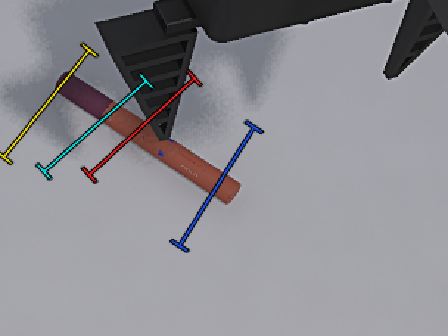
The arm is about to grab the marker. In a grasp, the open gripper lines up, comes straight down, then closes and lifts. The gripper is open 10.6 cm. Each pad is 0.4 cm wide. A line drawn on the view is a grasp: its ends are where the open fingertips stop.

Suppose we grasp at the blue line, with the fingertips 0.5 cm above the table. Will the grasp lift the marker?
Yes.
